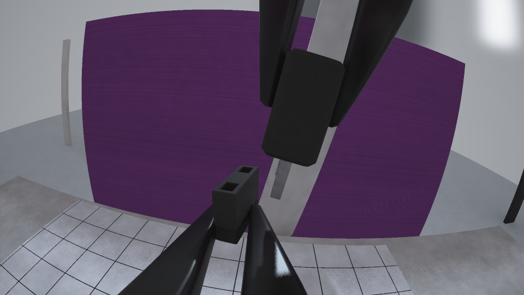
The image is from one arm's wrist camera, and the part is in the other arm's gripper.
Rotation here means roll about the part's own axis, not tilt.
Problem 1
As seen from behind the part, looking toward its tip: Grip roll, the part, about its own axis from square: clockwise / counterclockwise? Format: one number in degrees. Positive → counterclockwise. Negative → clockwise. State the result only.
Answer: 14.4
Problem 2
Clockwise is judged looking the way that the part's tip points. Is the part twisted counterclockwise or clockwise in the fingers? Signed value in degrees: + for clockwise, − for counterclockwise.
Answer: -14.4
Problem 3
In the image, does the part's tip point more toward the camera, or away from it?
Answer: away
